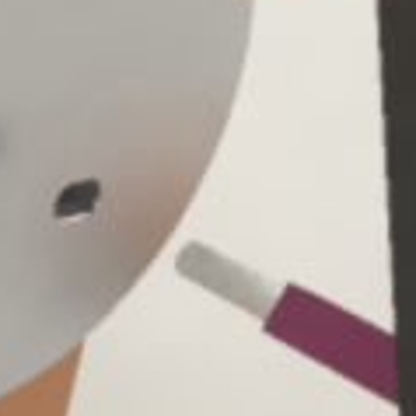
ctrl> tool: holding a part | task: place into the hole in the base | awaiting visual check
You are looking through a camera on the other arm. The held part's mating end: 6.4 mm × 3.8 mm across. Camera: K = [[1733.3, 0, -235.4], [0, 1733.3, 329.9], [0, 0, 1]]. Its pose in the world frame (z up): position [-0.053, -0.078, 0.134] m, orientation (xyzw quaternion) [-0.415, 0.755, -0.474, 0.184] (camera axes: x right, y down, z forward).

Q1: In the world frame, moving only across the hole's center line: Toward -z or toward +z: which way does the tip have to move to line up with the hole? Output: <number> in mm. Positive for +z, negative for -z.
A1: -0.5

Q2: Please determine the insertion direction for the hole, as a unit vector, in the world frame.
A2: [1.00, 0.00, 0.00]

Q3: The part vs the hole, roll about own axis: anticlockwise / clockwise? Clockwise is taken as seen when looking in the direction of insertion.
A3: Clockwise

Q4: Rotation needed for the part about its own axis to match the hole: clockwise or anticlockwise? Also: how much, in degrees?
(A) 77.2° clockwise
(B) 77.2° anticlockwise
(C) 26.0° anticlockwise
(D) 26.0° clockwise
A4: C

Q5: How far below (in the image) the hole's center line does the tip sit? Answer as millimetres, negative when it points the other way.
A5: -0.5

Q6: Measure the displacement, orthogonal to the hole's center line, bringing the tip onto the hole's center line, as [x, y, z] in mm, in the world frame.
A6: [0.0, 0.1, -0.5]

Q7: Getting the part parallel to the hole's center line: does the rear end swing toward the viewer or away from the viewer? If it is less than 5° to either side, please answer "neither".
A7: neither

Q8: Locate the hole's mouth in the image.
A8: [78, 200]

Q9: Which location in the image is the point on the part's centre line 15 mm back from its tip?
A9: [318, 327]

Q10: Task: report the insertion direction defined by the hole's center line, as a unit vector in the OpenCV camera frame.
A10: [-0.59, -0.45, 0.67]

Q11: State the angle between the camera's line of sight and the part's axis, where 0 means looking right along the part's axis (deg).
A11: 60.6

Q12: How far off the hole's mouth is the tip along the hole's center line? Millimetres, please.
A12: 15.8 mm

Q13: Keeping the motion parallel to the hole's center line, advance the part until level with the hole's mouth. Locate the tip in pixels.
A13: [79, 195]
